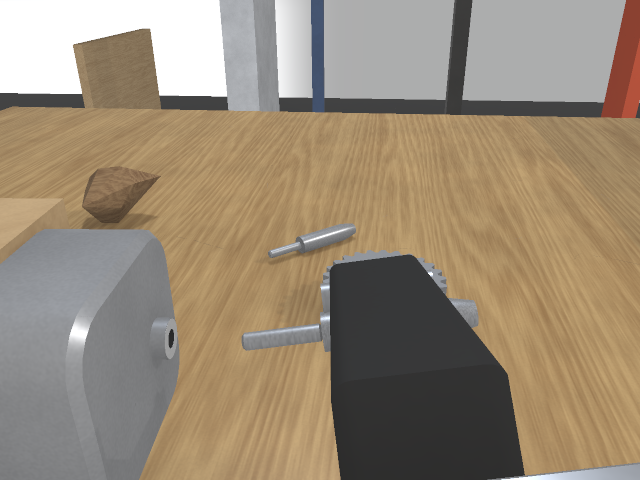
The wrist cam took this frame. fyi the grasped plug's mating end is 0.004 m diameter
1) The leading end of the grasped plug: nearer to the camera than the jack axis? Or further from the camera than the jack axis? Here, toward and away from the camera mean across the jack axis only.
nearer
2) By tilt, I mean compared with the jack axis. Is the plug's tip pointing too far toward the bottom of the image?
Yes
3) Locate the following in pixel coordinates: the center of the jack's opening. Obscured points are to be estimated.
(171, 338)
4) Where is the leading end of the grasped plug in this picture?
(242, 342)
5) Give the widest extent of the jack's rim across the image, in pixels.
20
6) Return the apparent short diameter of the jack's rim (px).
6
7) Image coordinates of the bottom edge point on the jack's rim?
(170, 348)
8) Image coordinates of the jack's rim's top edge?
(171, 328)
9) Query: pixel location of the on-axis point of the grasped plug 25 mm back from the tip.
(354, 328)
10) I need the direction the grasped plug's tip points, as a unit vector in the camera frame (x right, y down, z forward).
[-0.99, 0.13, 0.04]
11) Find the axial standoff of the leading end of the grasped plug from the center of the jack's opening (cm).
1.81
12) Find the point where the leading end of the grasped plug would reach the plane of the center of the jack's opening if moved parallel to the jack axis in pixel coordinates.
(162, 340)
